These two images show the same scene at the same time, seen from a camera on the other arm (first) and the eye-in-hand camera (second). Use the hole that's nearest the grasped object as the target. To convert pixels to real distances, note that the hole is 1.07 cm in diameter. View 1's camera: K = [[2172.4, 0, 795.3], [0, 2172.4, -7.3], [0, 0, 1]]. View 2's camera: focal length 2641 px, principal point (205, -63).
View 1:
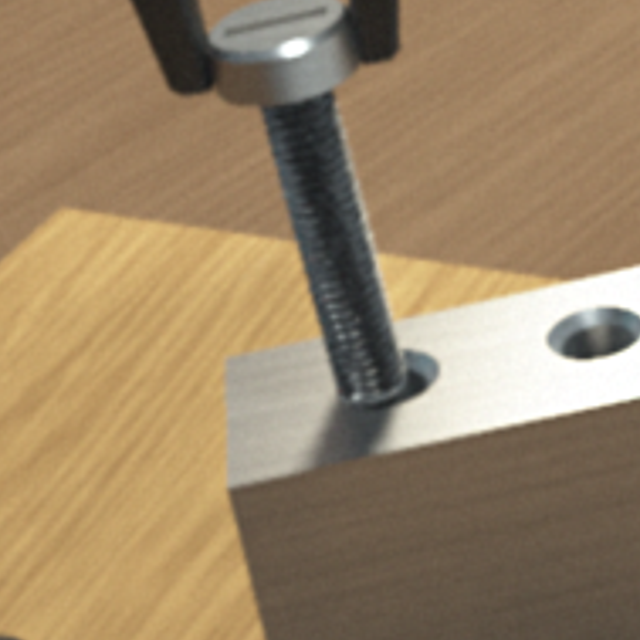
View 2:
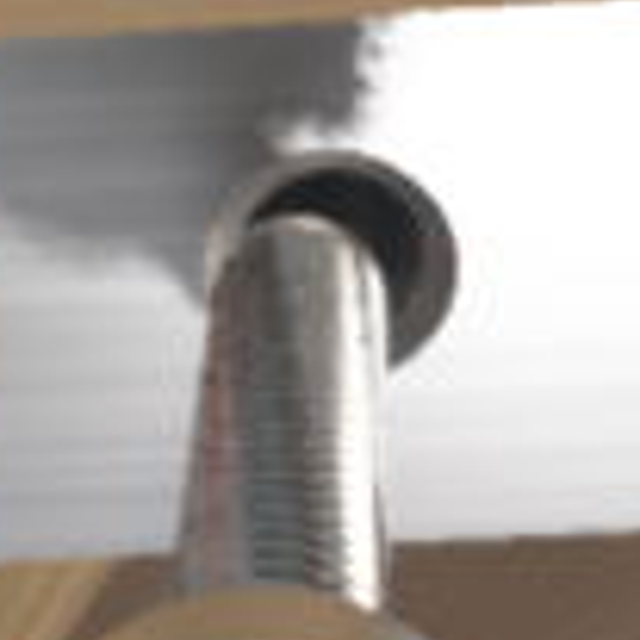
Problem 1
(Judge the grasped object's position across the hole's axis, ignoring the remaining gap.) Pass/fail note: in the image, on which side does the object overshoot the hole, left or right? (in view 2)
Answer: Left

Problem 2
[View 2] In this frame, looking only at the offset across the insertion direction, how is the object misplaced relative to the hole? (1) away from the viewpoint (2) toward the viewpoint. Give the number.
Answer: 1

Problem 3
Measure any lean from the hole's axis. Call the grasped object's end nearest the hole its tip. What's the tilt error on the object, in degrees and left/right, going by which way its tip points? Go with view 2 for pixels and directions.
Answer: 2.3° right
